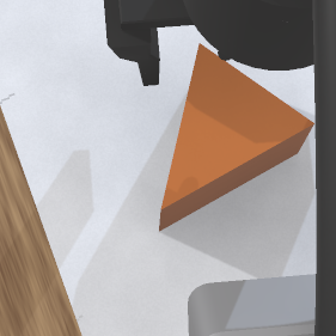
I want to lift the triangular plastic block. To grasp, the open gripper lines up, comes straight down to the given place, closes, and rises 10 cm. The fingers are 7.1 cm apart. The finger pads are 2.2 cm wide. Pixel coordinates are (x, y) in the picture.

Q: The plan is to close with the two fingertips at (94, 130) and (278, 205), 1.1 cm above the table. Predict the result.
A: It's held firmly, and lifts cleanly.
